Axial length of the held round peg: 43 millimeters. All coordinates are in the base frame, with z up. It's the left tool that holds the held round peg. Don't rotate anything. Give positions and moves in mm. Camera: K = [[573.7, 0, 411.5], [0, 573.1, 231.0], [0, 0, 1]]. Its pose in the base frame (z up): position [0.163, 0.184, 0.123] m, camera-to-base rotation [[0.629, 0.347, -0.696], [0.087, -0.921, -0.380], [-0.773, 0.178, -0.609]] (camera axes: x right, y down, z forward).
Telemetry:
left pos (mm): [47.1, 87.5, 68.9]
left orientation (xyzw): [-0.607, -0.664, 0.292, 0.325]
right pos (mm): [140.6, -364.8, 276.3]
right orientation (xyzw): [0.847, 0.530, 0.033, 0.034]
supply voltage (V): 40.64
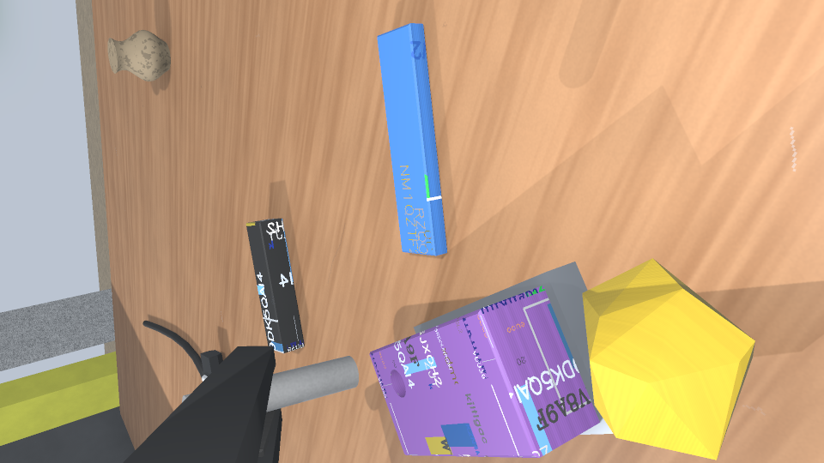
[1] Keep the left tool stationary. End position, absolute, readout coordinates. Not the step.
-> [47.1, 87.5, 68.9]

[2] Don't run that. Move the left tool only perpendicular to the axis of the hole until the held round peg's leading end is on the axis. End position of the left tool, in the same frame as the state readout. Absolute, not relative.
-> [39.2, 68.6, 66.6]
